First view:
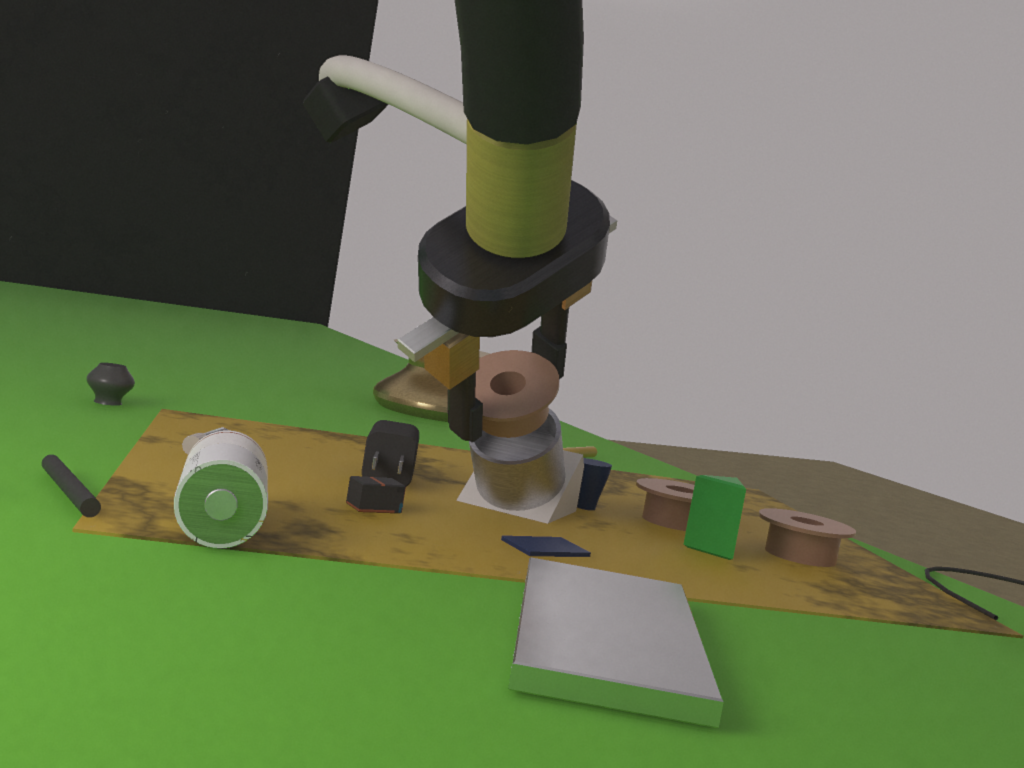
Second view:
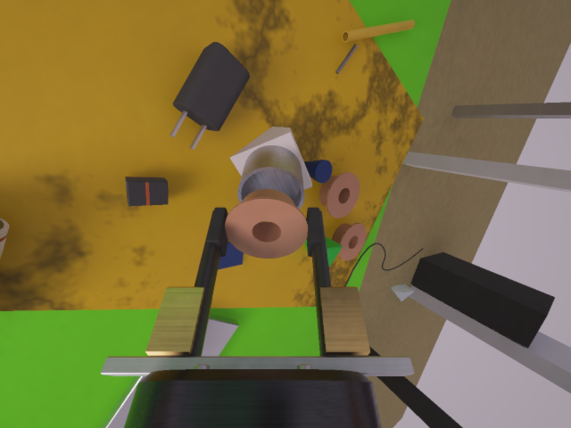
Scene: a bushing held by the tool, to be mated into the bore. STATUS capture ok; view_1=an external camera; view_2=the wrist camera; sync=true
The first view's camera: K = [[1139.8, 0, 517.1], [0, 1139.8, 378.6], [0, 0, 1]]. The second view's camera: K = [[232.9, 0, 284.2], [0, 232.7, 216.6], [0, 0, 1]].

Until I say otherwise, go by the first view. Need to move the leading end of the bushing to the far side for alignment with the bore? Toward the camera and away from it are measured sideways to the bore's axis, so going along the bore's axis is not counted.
yes
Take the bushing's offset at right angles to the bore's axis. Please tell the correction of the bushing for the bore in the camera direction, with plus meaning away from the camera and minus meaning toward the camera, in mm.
+1.9 mm
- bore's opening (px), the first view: (514,431)
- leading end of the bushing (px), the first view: (511,411)
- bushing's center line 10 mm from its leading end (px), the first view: (509,396)
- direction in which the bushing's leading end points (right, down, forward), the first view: [0.09, 0.75, 0.65]
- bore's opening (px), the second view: (271,196)
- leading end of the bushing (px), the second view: (268,212)
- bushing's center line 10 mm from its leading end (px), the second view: (267,222)
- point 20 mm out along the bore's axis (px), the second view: (269,215)
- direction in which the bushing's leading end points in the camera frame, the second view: [0.00, -0.65, 0.76]
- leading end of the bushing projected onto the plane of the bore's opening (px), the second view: (269,198)
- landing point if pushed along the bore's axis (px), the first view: (514,433)
